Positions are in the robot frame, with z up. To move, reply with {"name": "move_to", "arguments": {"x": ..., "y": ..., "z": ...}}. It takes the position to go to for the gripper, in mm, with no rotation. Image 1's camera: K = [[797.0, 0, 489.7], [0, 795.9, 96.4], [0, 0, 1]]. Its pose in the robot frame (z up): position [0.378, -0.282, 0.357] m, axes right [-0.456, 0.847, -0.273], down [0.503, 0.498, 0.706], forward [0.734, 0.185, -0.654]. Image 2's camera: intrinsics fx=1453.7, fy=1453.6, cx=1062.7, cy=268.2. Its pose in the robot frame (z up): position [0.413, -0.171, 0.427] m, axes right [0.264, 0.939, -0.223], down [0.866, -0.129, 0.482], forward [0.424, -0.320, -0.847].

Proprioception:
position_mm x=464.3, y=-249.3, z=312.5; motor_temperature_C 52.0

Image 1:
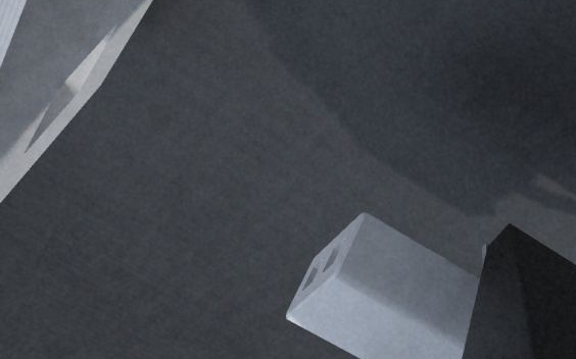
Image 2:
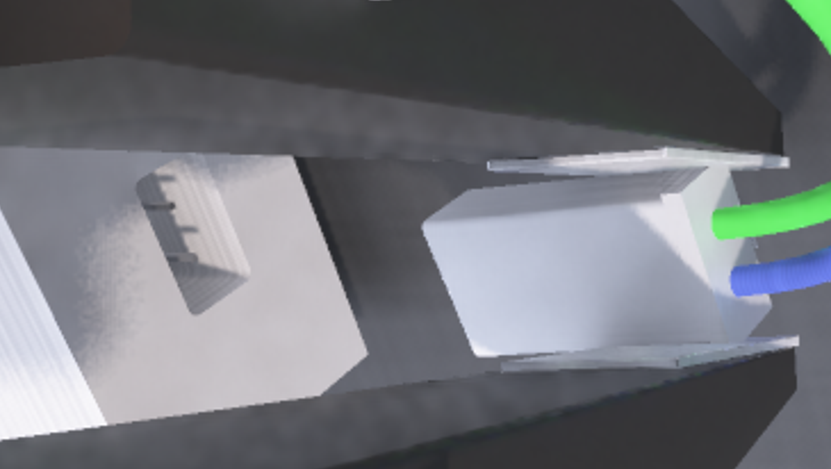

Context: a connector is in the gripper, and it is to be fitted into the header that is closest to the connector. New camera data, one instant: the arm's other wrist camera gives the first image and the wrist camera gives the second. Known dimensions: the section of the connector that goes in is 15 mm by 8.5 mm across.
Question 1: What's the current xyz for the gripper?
x=464.3, y=-249.3, z=312.5

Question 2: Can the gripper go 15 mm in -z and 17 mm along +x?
{"name": "move_to", "arguments": {"x": 481.3, "y": -249.3, "z": 297.5}}

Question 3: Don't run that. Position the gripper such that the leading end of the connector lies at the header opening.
{"name": "move_to", "arguments": {"x": 454.7, "y": -278.7, "z": 313.2}}
